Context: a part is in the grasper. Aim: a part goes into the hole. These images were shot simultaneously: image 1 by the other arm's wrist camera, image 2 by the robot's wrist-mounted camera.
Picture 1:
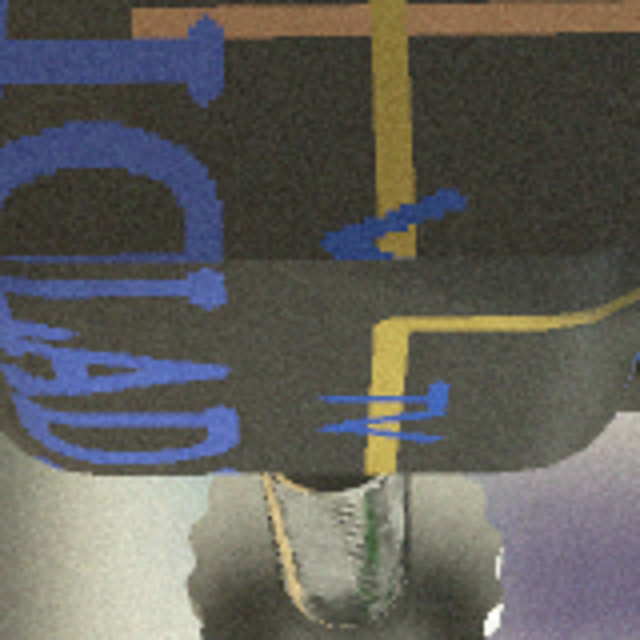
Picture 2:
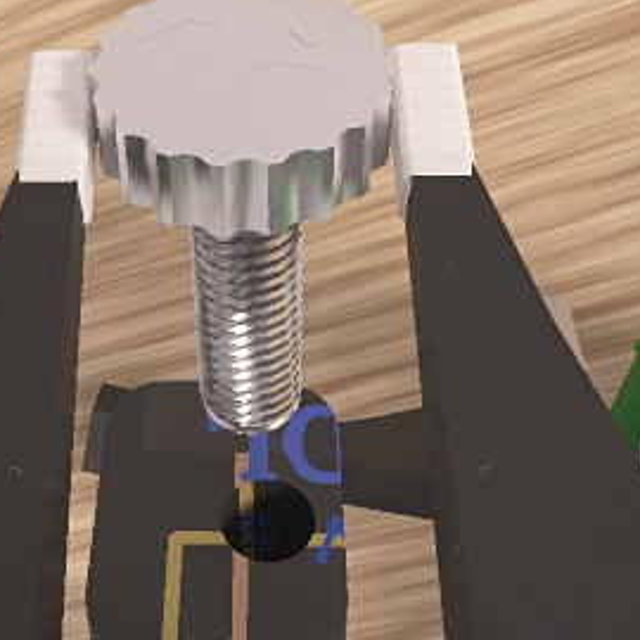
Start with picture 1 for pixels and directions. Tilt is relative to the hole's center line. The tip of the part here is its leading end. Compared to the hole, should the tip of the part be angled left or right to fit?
Right.
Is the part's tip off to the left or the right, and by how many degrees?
The left, 2°
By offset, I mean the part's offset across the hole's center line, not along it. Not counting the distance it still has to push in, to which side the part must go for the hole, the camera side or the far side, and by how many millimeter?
To the camera side, 1.9 mm.
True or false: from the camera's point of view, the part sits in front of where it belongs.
False
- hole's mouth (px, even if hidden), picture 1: [331, 324]
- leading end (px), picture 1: [330, 420]
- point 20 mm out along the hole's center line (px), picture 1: [329, 425]
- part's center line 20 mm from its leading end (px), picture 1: [337, 497]
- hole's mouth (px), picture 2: [267, 519]
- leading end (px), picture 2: [250, 395]
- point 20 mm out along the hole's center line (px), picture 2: [266, 418]
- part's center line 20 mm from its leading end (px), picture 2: [247, 278]
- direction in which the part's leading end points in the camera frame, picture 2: [0.06, 0.78, 0.62]
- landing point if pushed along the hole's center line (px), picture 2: [252, 520]
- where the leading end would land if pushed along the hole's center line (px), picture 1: [332, 297]
